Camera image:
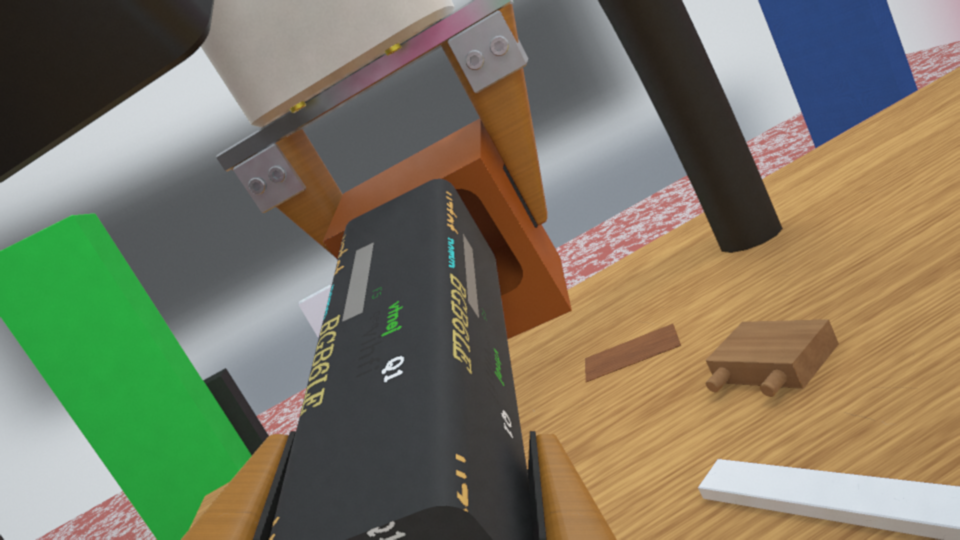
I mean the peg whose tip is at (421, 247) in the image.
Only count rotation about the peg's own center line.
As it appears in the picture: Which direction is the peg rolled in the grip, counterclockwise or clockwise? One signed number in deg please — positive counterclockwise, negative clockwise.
26.7
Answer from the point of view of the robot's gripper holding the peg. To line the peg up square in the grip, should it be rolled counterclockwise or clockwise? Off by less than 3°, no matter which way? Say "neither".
clockwise
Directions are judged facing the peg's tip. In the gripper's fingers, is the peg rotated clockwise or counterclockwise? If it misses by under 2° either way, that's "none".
clockwise
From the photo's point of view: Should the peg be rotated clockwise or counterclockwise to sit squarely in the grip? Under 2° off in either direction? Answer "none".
clockwise
